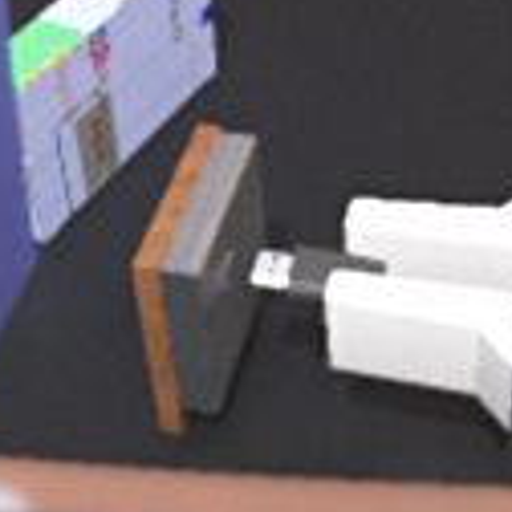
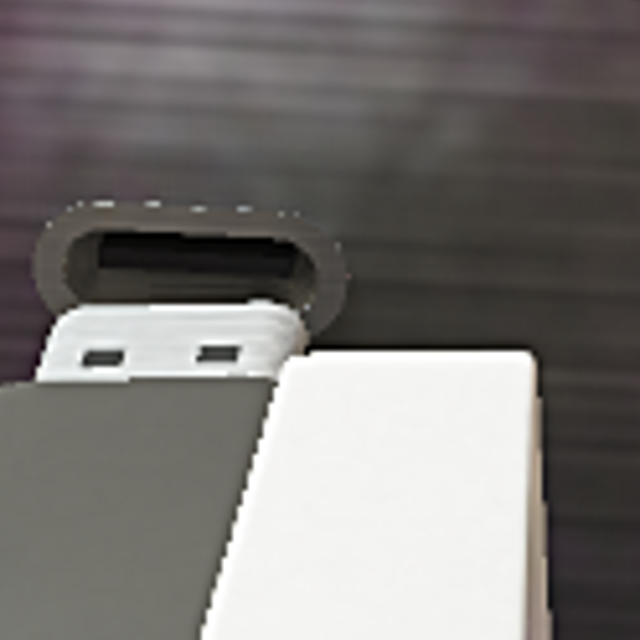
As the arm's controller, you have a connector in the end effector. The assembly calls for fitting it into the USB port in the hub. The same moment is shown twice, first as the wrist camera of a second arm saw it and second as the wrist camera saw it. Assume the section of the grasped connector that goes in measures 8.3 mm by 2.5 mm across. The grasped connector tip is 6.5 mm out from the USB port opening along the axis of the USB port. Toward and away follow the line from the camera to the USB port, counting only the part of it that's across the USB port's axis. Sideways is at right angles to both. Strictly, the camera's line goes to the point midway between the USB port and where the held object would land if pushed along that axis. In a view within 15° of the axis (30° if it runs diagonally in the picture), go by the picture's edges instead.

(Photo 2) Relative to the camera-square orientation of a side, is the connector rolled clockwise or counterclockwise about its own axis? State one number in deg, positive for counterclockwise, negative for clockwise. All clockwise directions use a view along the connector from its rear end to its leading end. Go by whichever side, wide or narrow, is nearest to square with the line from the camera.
18
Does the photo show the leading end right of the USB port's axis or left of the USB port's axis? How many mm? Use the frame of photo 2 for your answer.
Right, 0.4 mm
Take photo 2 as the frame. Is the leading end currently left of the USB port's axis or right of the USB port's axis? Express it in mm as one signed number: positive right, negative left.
0.4
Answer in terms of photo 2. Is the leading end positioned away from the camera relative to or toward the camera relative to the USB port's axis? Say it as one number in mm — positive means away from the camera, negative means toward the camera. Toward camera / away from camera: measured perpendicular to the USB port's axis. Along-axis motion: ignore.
-1.4
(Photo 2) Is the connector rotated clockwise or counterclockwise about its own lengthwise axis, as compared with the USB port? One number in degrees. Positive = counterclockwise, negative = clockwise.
5
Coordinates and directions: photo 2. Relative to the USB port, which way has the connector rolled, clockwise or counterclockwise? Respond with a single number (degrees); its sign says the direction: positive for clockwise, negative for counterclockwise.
-5
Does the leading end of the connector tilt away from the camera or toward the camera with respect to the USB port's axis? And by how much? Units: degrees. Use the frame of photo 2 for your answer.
Toward, 3°
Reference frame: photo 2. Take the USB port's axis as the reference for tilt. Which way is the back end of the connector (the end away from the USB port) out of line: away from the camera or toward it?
Away from the camera
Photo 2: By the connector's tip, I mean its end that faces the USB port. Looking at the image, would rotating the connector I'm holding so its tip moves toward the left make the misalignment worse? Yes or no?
Yes
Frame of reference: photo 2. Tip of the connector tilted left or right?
Left
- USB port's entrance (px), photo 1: [223, 271]
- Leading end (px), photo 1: [256, 267]
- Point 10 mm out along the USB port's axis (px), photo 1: [272, 277]
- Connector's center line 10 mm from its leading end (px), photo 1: [306, 275]
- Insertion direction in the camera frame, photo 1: [-0.99, -0.11, 0.10]
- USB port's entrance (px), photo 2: [190, 273]
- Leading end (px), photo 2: [180, 334]
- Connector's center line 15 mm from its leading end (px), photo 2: [98, 617]
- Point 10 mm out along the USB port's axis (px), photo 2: [134, 422]
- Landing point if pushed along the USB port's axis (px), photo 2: [214, 241]
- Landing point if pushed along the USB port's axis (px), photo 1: [224, 263]
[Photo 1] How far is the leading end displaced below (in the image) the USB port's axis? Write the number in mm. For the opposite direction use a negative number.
-1.5
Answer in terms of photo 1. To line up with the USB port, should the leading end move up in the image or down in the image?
Down
